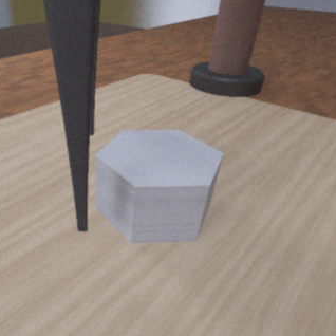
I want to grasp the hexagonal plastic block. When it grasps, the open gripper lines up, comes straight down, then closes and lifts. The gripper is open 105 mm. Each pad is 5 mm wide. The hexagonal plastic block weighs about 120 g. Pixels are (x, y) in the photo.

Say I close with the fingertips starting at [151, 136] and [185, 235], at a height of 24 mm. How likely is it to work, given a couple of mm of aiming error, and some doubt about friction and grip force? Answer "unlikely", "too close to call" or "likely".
likely
